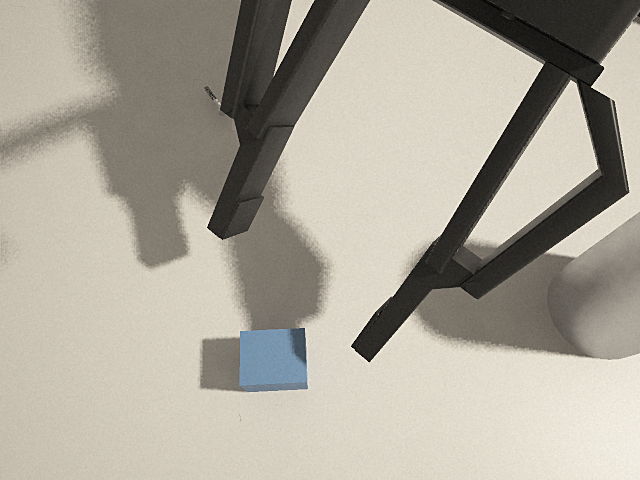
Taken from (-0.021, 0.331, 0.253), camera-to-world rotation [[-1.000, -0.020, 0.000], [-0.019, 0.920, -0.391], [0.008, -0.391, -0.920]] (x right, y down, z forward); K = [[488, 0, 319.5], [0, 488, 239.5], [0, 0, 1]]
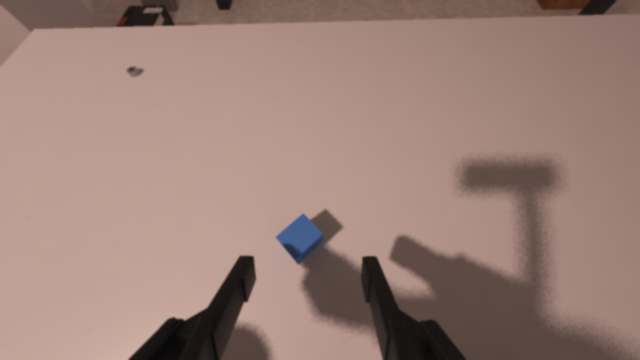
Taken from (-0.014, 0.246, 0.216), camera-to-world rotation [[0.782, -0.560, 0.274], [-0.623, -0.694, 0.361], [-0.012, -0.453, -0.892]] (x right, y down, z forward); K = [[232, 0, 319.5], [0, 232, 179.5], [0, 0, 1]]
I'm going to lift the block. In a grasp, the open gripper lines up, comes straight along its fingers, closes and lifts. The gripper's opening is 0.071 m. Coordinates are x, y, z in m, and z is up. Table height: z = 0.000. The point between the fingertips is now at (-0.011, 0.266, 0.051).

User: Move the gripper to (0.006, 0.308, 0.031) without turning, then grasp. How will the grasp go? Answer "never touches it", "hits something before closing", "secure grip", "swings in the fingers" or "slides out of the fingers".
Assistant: slides out of the fingers

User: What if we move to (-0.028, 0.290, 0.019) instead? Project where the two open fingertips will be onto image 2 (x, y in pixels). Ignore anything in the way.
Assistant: (232, 261) and (319, 262)

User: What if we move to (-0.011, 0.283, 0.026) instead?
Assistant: (252, 253) and (342, 254)

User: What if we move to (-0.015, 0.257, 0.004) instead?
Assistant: (271, 286) and (357, 286)

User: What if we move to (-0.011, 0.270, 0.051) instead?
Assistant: (252, 262) and (357, 263)
